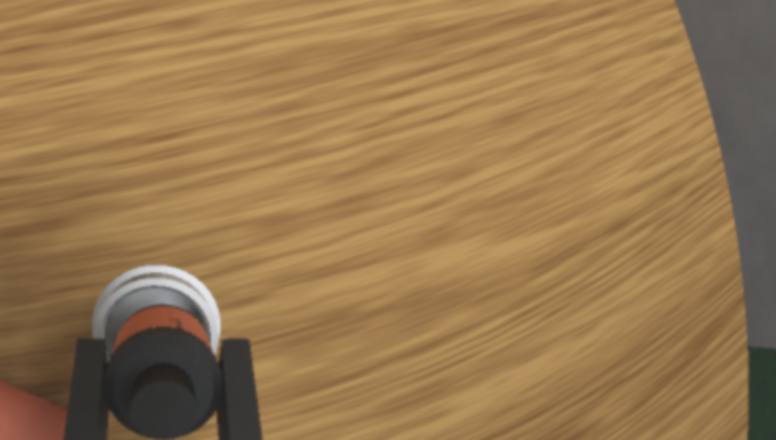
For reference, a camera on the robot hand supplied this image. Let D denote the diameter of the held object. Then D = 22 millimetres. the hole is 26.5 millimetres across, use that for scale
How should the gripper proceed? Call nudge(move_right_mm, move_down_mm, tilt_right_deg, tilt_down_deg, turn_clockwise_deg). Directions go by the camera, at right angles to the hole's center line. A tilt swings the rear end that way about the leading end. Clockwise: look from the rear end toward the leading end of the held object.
nudge(-1.7, -0.4, 0, 0, 0)
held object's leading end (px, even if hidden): (162, 345)
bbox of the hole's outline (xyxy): [104, 289, 206, 385]
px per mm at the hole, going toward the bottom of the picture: 3.7
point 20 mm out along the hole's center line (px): (154, 356)

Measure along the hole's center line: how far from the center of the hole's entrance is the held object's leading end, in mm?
Hard to tell when looking along the axis: probably 0 to 11 mm. A side view would settle it.
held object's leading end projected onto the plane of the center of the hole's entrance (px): (162, 339)
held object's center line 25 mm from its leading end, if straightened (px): (162, 371)
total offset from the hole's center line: 2 mm
